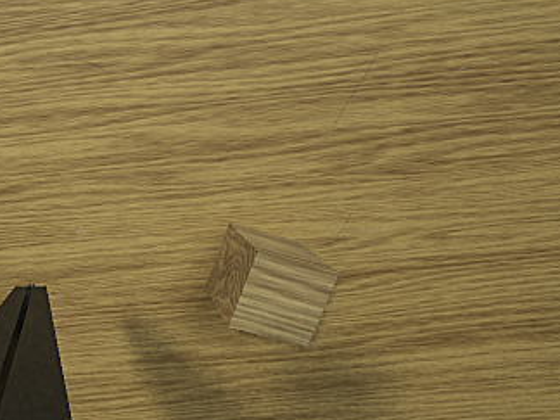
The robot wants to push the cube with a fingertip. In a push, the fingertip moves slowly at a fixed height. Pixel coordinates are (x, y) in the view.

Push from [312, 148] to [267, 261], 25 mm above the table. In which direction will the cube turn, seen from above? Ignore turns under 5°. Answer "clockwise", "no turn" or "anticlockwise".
anticlockwise
